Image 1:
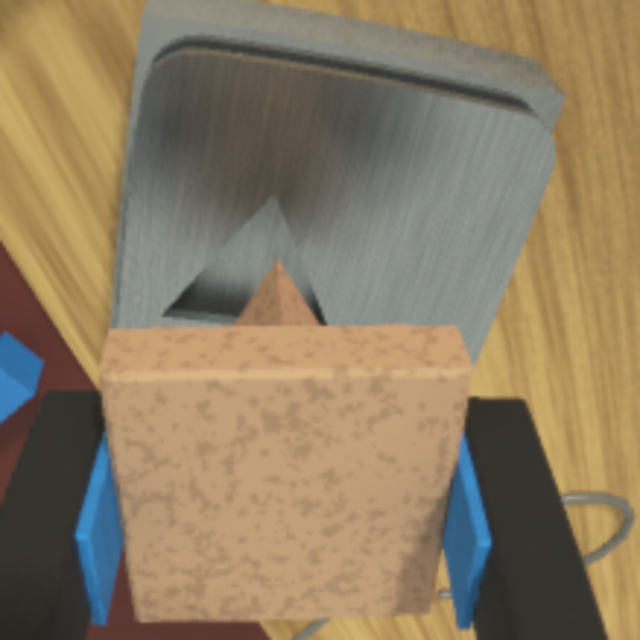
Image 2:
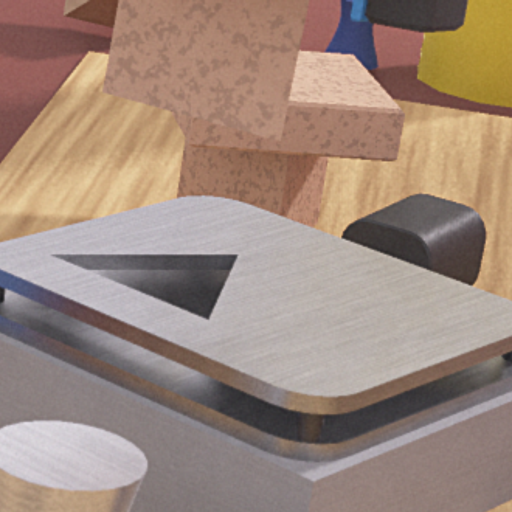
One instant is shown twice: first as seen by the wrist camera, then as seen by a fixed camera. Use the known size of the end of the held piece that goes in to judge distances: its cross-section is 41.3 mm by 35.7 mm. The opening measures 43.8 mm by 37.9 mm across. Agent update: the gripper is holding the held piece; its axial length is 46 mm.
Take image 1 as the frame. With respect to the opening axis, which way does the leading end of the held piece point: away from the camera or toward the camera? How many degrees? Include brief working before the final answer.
If it were straight, the held piece would be seen about 39° from end-on
It's seen about 33° from end-on
Its rear end leans 39 - 33 = 6° toward the camera, so its leading end points away from the camera
Answer: Away, 6°
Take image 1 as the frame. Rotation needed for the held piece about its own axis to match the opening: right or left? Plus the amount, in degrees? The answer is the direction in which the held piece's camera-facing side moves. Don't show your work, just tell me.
Right, 10°
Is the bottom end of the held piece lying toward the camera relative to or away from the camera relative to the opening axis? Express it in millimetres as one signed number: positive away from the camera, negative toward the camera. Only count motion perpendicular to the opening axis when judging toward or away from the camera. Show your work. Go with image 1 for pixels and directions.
Image 1: leading end at (276,362), opening at (255,285)
Image 2: leading end at (216,111), opening at (165,275)
Let g be the gap along the axis, d the offset away from image 1's camera, and s the offset to the right in image 1
s ≈ 4.0 mm
In image 1 it looks 15.9 mm out along the axis: 0.56 g + 0.83 d - 0.01 s = 15.9
In image 2 it looks 34.7 mm out along the axis: 0.94 g - 0.3 d - 0.14 s = 34.7
Solving: g = 35.9 mm, d = -5.0 mm
Answer: -5.0
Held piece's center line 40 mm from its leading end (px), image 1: (284,491)
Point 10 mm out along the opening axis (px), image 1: (256,309)
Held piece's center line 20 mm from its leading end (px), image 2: (235,15)
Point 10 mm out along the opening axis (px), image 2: (171,230)
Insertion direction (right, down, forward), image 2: [-0.10, 0.92, 0.38]
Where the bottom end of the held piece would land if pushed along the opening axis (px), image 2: (192,274)
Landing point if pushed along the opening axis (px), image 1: (271,267)
